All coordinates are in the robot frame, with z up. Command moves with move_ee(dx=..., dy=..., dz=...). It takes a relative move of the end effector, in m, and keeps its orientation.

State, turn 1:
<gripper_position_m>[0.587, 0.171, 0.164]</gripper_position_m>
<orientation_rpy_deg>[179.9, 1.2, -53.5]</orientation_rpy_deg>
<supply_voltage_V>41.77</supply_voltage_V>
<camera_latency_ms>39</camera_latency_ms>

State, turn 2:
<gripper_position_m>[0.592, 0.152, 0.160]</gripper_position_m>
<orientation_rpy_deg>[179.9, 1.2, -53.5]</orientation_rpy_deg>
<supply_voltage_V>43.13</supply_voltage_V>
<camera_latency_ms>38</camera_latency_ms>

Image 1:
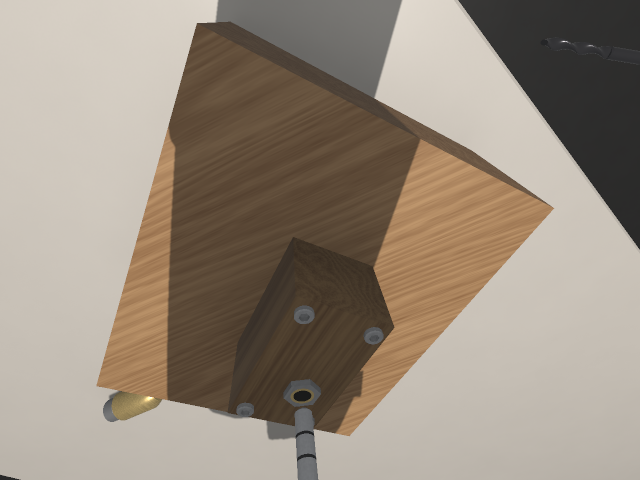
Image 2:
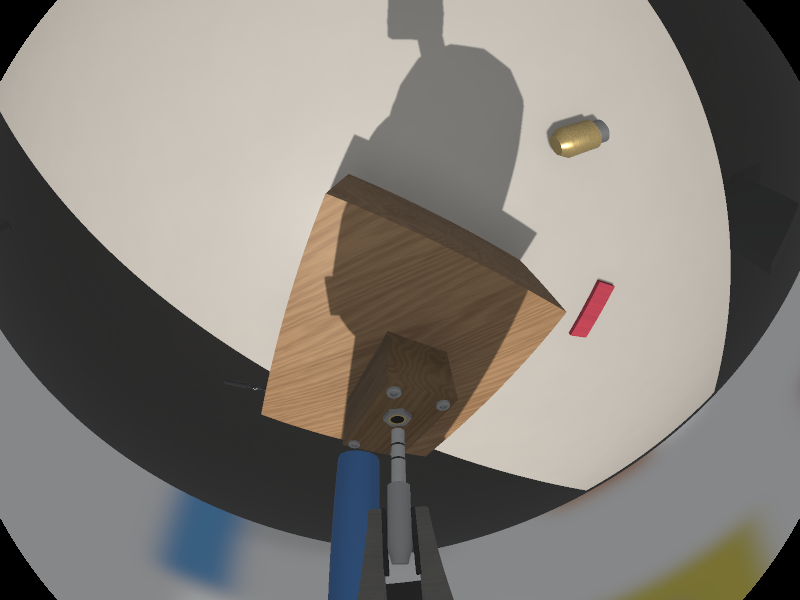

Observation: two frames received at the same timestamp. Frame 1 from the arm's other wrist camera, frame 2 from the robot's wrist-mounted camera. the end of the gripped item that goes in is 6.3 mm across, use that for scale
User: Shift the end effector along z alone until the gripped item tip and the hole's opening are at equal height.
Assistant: move_ee(dx=0.000, dy=0.000, dz=-0.006)
